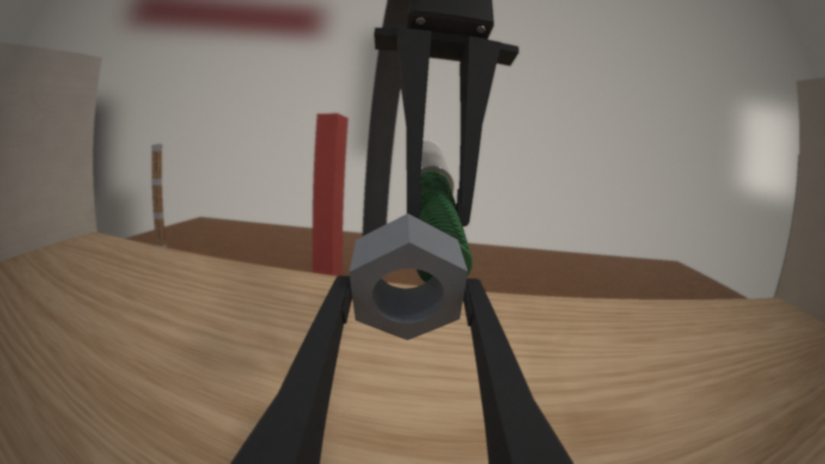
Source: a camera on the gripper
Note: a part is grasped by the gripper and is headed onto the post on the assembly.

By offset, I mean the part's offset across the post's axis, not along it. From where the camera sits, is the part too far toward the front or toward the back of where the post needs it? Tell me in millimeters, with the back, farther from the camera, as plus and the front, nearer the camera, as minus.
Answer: -3.5 mm
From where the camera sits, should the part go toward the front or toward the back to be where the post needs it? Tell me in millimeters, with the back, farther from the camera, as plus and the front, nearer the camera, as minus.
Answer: +3.5 mm
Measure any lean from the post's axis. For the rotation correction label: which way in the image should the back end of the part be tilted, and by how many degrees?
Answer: Left, 2.0°
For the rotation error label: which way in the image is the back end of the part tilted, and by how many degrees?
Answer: Right, 2.0°
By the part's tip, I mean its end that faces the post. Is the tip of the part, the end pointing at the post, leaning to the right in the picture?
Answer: No
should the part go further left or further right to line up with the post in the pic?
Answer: further right
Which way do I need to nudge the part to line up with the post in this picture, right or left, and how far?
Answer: Right, 15.1 mm
